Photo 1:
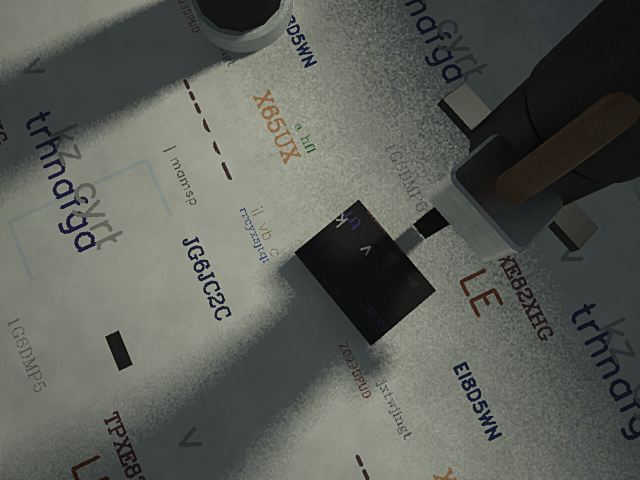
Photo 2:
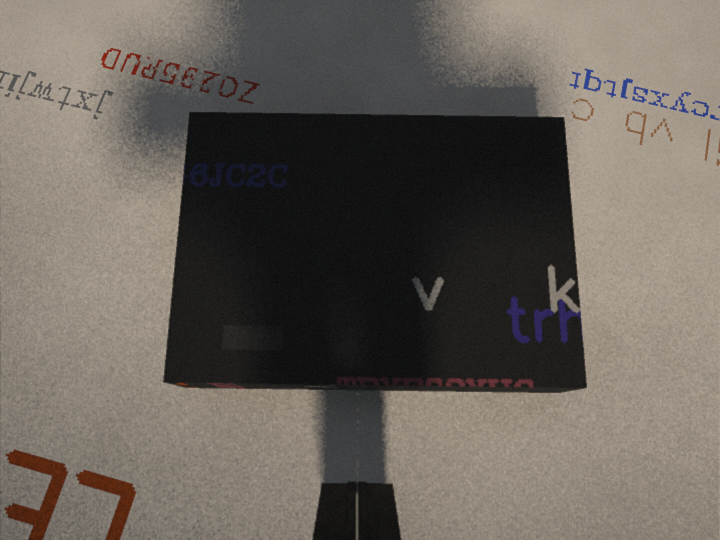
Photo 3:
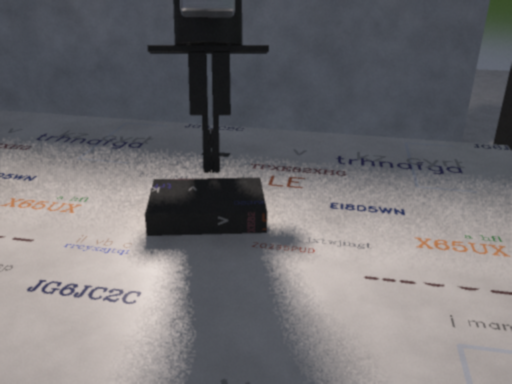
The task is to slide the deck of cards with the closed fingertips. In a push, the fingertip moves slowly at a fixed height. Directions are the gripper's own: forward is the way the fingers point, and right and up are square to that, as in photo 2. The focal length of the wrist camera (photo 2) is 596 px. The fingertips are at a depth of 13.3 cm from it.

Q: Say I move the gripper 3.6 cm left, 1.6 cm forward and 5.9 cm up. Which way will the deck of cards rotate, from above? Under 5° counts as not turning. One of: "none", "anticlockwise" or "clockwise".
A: clockwise

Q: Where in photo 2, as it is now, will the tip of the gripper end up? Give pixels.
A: (215, 250)

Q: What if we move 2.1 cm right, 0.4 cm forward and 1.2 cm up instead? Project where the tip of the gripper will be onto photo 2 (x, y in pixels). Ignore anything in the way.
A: (449, 457)
